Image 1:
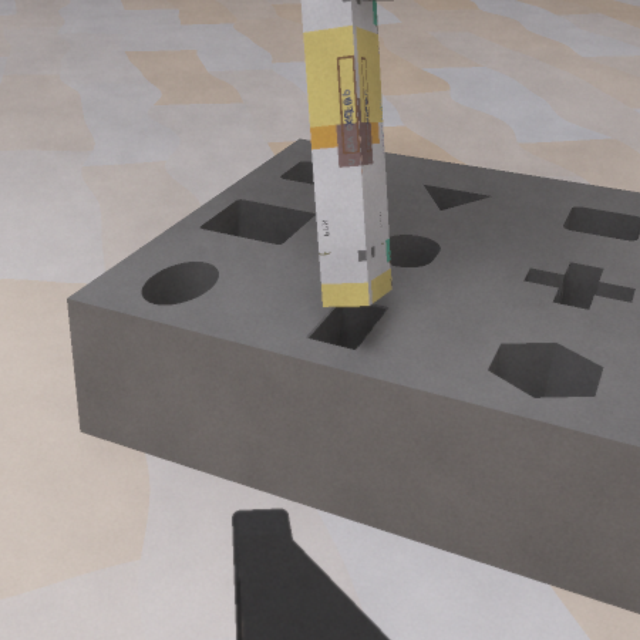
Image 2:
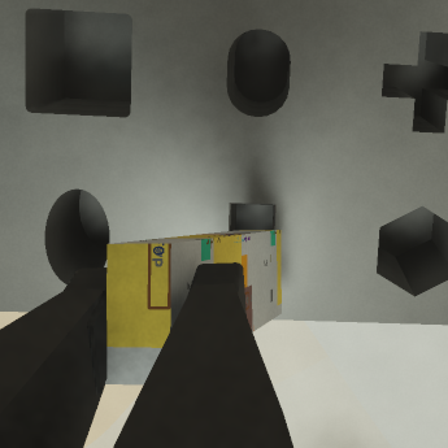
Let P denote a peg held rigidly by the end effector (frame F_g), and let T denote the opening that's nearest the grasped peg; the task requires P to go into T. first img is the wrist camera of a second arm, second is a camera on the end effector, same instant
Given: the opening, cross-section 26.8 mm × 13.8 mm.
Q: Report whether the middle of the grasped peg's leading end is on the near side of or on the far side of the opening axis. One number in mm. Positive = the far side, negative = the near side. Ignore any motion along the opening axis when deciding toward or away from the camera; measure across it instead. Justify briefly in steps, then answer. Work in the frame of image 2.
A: Image 2: tip at (261, 271), opening at (250, 245)
Image 1: tip at (358, 297), opening at (348, 322)
Let g be the gap along the axis, d the offset away from image 2's camera, and s the offset to the right in image 2
s ≈ 4.1 mm
In image 2 it looks 7.5 mm out along the axis: 0.3 g + 0.95 d - 0.03 s = 7.5
In image 1 it looks 6.8 mm out along the axis: 0.88 g - 0.45 d - 0.17 s = 6.8
Solving: g = 10.9 mm, d = 4.6 mm
Final answer: +4.6
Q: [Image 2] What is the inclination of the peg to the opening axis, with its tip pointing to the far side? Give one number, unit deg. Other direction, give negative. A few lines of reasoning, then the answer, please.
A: Tip at (261, 271)
50 mm back along its center line: (211, 288)
If it were straight, that would be at (256, 341)
The difference has a component of 45.0 px to the near side
At about 3.93 px/mm, that's 45.0 / 3.93 = 11.5 mm
Its rear end leans asin(11.5 / 50) = 13° that way, so its tip points to the far side
Final answer: +13
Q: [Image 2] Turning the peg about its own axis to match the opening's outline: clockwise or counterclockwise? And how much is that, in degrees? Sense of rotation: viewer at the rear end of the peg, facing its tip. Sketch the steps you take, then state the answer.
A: Across its tip, its midline runs from (261, 229) to (261, 313)
Matched to the opening, that would run from (264, 229) to (258, 313)
So it's rolled about 5° counterclockwise
Final answer: clockwise, 5 degrees
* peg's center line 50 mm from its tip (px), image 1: (346, 107)
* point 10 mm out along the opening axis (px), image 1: (351, 290)
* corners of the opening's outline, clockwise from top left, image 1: (342, 297), (387, 307), (355, 349), (307, 337)
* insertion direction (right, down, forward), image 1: [-0.01, 0.85, 0.52]
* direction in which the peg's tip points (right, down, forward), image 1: [0.09, 0.97, 0.22]
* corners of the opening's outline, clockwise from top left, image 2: (230, 204), (274, 205), (270, 285), (227, 284)
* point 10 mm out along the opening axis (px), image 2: (249, 255)
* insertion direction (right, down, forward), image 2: [-0.06, -0.16, 0.99]
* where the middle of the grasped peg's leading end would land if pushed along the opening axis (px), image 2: (262, 260)
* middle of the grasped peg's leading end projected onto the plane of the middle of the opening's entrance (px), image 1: (355, 332)
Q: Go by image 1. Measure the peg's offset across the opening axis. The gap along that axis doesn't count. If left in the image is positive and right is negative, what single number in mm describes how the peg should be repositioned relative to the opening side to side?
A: +2.2 mm
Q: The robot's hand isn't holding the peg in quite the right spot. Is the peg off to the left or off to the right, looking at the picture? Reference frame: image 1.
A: It's off to the right.
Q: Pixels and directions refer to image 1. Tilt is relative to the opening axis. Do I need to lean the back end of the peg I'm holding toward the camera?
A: Yes.
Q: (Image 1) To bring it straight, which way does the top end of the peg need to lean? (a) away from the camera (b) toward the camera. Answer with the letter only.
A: b
